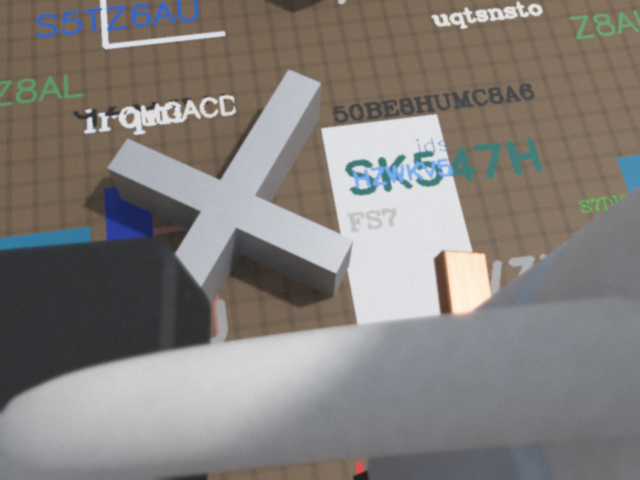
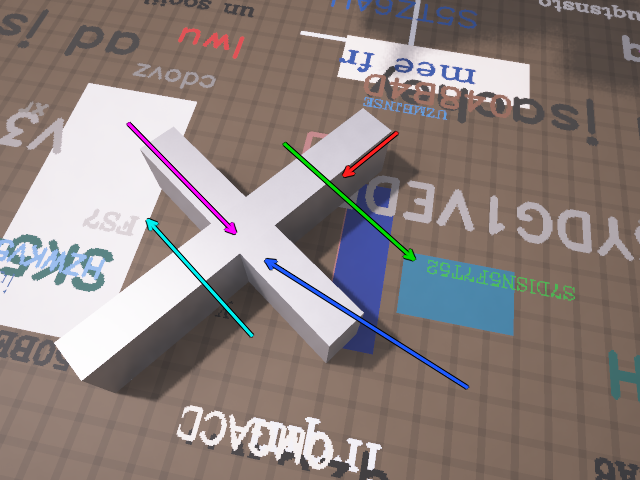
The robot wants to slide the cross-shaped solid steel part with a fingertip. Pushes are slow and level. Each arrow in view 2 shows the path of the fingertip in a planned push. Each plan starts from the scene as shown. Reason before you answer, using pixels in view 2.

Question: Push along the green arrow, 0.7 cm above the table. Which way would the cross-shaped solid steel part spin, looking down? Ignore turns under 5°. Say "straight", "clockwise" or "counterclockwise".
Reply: Center of mass: (247, 241)
Path: (284, 144) to (413, 258)
Looking along the push, its line passes 4.9 cm left of the center of mass.
Pushing on the left turns it clockwise.
Answer: clockwise

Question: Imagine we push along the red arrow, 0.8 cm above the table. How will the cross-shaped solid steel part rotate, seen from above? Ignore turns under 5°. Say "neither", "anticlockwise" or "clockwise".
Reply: Center of mass: (247, 241)
Path: (396, 133) to (344, 175)
Looking along the push, its line passes 0.2 cm left of the center of mass.
That leaves almost no lever to turn it.
Answer: neither
